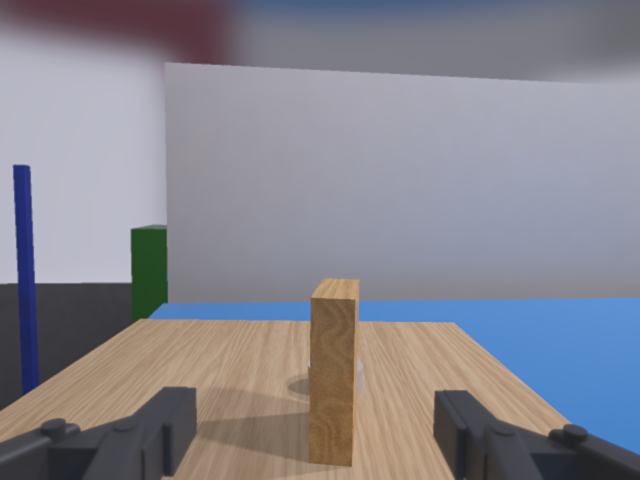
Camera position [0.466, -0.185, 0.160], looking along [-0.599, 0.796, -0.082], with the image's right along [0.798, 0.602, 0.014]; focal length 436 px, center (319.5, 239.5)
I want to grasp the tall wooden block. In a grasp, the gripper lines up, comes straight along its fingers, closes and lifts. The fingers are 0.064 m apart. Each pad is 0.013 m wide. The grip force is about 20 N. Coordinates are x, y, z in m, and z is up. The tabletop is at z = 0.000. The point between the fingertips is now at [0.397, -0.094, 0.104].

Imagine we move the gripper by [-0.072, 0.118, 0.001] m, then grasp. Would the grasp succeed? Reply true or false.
false

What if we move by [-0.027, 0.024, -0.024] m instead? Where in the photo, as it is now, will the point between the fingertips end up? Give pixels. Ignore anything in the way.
[295, 430]

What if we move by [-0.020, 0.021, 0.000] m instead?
[304, 370]

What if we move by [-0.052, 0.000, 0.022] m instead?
[195, 303]

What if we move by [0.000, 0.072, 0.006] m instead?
[425, 330]
